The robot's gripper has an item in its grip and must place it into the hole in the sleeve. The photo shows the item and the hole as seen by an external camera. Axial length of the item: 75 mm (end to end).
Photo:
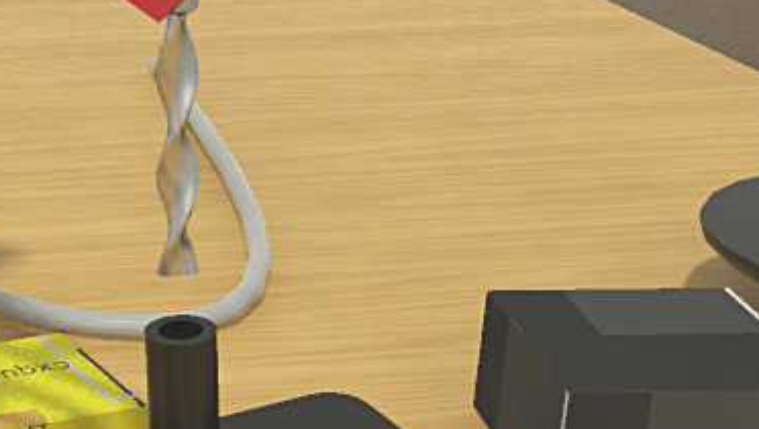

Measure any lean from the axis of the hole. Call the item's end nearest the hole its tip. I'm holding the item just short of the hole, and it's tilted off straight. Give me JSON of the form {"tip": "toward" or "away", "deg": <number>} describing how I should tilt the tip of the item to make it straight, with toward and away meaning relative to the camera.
{"tip": "away", "deg": 3}
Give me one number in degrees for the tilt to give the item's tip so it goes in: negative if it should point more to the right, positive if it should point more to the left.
-2°
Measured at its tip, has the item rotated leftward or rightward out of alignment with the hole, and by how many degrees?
Leftward, 2°
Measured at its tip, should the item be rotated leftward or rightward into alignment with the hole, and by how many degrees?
Rightward, 2°
